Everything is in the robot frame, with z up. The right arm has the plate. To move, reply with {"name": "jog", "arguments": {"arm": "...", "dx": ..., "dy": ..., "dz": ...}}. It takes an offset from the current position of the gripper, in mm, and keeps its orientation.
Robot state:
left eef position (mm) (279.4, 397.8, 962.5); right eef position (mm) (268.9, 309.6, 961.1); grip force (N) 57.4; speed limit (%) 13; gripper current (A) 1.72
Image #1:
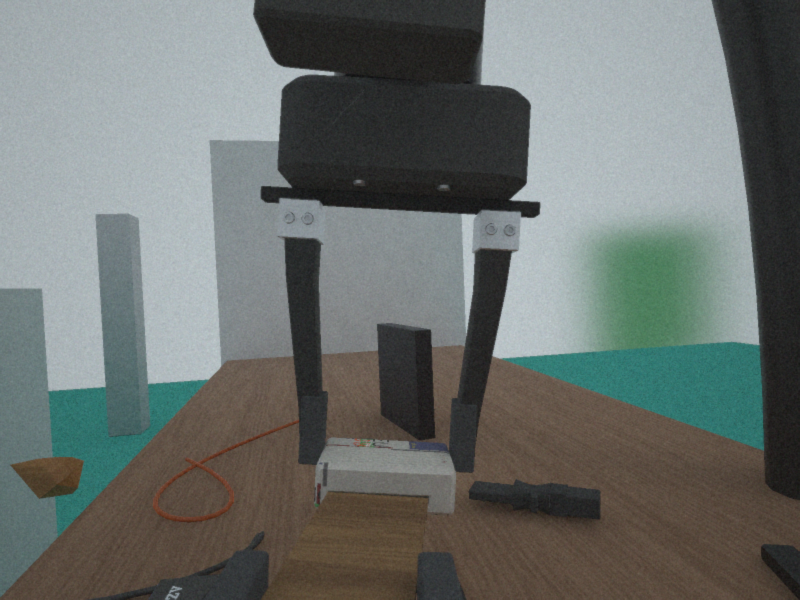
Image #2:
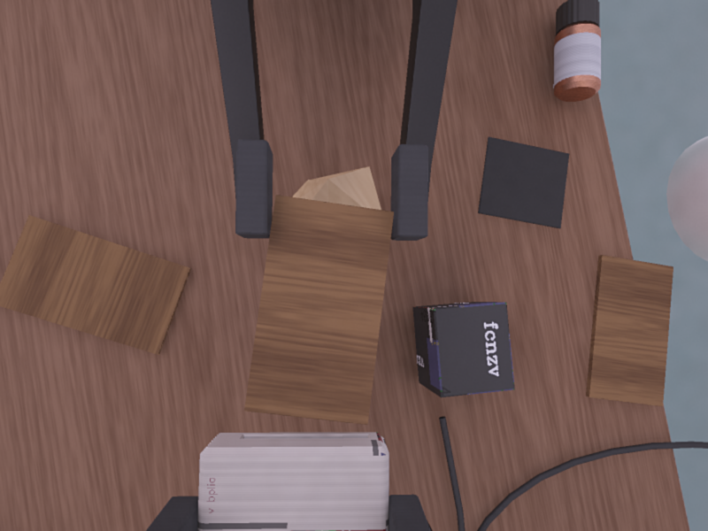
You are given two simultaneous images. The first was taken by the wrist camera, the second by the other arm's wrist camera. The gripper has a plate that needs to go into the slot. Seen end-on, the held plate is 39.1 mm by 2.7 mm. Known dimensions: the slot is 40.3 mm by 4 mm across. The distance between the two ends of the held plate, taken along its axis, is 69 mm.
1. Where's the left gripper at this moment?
(279.4, 397.8, 962.5)

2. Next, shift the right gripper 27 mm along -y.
{"name": "jog", "arguments": {"arm": "right", "dx": 0.0, "dy": -27.0, "dz": 0.0}}

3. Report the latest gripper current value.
1.72 A
